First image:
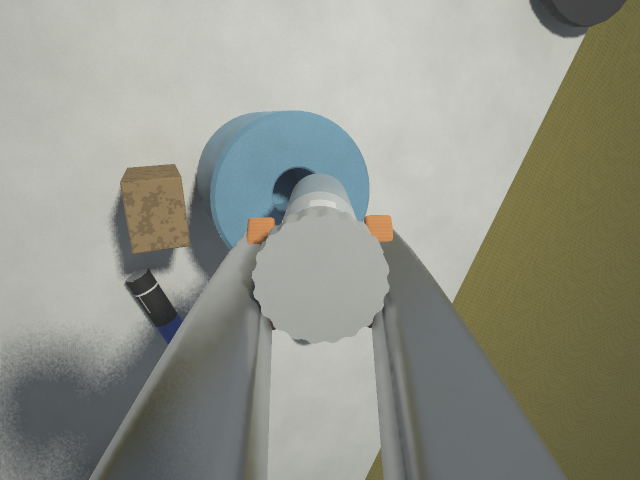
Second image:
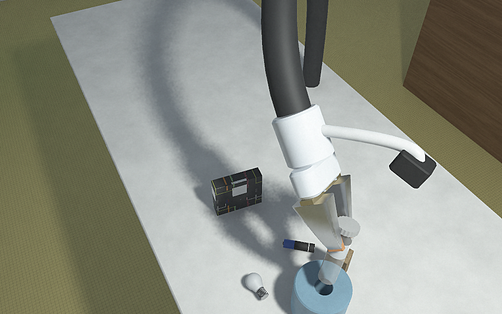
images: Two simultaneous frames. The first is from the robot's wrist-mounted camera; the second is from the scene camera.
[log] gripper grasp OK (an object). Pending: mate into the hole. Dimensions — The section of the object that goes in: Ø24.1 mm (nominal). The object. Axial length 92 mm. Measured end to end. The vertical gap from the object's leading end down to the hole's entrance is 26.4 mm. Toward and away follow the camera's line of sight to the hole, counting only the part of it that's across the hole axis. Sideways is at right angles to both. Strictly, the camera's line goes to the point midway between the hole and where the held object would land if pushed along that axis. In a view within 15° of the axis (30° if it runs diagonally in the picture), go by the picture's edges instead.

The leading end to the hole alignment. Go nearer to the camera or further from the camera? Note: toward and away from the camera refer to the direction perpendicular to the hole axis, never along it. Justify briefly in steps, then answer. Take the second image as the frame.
The second image: leading end at [326, 278], hole at [323, 286]
The first image: leading end at [319, 201], hole at [298, 194]
Let g be the gap along the axis, d the offset away from the second image's camera, and s the offset to the right in the second image
s ≈ 0.7 mm
In the second image it looks 11.2 mm out along the axis: 0.46 g + 0.89 d = 11.2
In the first image it looks 9.2 mm out along the axis: 0.34 g - 0.67 d - 0.66 s = 9.2
Solving: g = 26.4 mm, d = -1.0 mm
Answer: further
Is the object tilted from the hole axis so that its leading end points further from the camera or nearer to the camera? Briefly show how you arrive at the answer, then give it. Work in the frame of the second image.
If it were straight, the object would be seen about 28° from end-on
It's seen about 48° from end-on
Its rear end leans 48 - 28 = 20° further from the camera, so its leading end points nearer to the camera
Answer: nearer
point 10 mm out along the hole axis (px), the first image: [304, 197]
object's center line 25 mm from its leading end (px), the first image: [319, 214]
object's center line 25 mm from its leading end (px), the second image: [332, 264]
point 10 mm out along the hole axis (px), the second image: [324, 283]
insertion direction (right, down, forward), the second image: [0.00, 0.68, 0.73]
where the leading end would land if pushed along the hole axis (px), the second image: [324, 287]
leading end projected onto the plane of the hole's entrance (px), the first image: [300, 192]
